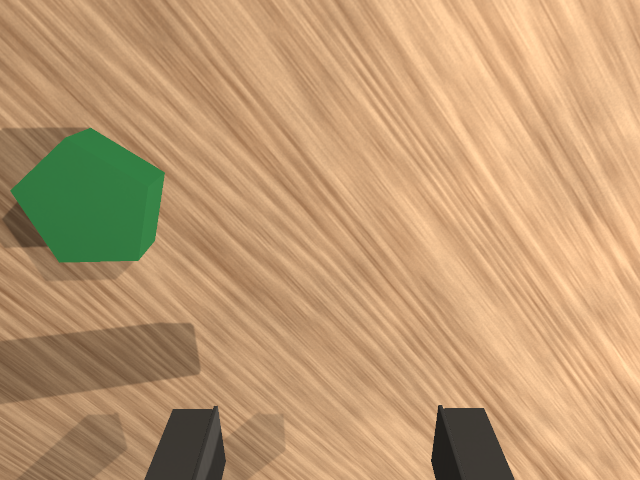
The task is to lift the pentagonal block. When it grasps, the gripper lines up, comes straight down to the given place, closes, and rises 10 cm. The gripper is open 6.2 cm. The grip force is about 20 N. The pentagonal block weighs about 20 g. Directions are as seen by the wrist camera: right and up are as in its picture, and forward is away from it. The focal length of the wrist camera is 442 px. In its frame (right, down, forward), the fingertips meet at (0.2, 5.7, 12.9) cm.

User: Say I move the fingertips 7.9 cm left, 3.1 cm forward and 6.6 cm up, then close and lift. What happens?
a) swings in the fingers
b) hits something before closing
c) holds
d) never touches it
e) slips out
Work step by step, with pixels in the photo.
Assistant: Open fingertips: (25, 215) and (195, 213)
Their height above the table: 0.3 cm
Way in: clear.
The fingers overlap it by 1.4 cm from their tips.
Width at the pads: 4.2 cm
Once gripped, the pads press on it about 20° from head-on.
Weight: about 20 g
Center of mass: (96, 201), 0.6 cm horizontally from the middle of where it's gripped
The pads can hold that.
Answer: c

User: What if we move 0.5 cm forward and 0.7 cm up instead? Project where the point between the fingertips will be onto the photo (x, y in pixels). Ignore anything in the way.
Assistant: (327, 401)

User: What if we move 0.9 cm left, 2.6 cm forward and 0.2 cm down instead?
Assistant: (302, 406)

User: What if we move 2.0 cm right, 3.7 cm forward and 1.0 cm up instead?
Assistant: (377, 362)
